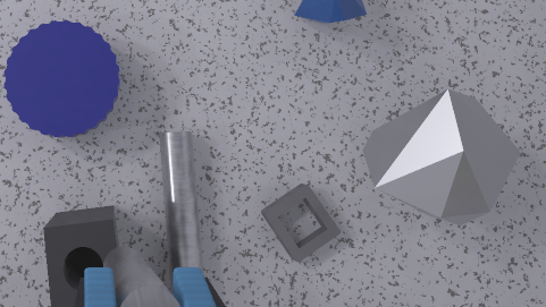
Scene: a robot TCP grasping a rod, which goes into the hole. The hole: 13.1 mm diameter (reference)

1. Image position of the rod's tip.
(124, 269)
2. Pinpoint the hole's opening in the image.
(83, 268)
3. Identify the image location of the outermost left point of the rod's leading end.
(102, 269)
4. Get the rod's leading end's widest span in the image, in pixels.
47
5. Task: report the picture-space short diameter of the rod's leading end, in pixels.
42
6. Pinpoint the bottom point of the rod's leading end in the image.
(124, 292)
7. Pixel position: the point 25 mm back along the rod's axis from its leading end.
(130, 283)
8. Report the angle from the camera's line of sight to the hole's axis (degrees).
11
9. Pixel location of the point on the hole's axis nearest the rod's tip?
(81, 275)
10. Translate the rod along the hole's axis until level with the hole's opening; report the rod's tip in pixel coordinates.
(123, 262)
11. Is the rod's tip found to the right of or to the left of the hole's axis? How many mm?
12.9 mm right
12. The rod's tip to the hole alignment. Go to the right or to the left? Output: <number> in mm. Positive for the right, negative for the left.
-12.9
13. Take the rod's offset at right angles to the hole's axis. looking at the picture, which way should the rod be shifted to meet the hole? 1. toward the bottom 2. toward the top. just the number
1
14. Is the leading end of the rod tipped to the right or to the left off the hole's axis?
Left
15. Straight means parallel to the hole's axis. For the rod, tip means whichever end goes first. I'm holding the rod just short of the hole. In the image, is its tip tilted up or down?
Down
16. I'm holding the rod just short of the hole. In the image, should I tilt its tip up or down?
Up
